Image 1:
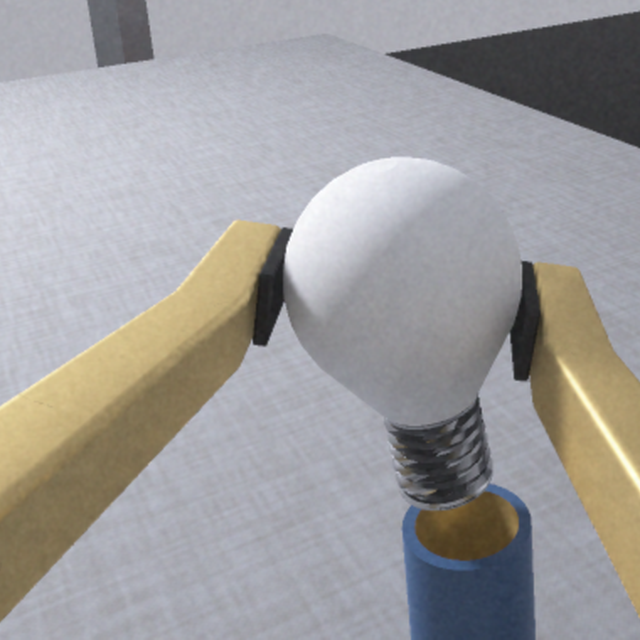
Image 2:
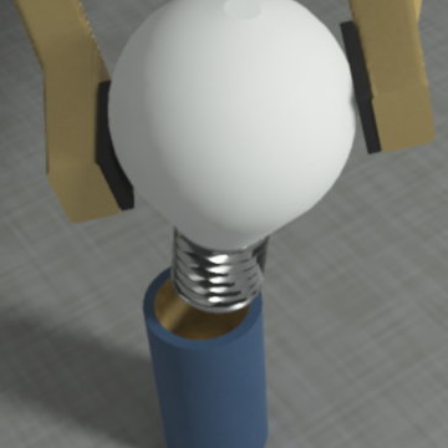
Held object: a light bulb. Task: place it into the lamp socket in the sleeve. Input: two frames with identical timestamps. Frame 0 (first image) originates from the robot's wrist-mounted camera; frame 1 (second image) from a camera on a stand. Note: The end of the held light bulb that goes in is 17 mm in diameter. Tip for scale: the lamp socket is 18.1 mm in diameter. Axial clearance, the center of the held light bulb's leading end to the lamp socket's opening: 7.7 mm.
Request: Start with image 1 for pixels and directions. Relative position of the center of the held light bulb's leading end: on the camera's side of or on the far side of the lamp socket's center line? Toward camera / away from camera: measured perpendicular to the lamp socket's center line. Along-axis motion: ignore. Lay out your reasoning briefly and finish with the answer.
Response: Image 1: lower end at [446, 480], lamp socket at [466, 523]
Image 2: lower end at [216, 280], lamp socket at [202, 302]
Let g be the gap along the axis, d the offset away from image 1's camera, and s the offset to the right in image 1
s ≈ -3.0 mm
In image 1 it looks 7.0 mm out along the axis: 0.78 g + 0.63 d + 0.01 s = 7.0
In image 2 it looks 3.7 mm out along the axis: 0.64 g - 0.76 d - 0.01 s = 3.7
Solving: g = 7.7 mm, d = 1.6 mm
Final answer: far side

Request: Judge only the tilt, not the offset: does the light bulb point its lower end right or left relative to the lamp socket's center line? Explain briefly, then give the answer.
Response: Lower end at [446, 480]
50 mm back along its center line: [390, 214]
If it were straight, that would be at [429, 210]
The difference has a component of 39.0 px left
At about 6.33 px/mm, that's 39.0 / 6.33 = 6.2 mm
Its back end leans asin(6.2 / 50) = 7° that way, so its lower end points right
Final answer: right
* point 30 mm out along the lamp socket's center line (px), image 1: [457, 369]
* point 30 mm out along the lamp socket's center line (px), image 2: [189, 187]
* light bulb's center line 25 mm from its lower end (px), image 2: [226, 179]
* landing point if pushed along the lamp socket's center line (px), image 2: [219, 306]
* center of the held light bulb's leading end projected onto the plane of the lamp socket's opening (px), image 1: [449, 517]

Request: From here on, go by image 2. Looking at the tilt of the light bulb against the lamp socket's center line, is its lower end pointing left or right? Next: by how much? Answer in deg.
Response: 7° left

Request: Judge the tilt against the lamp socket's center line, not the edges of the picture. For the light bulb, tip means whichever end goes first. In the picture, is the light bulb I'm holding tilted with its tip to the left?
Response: Yes

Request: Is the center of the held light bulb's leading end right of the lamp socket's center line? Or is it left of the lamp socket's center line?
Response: right

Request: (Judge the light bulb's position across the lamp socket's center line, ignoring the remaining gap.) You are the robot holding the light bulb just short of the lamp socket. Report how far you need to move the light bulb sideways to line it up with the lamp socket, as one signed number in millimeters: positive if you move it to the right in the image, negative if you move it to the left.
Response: -3.1 mm
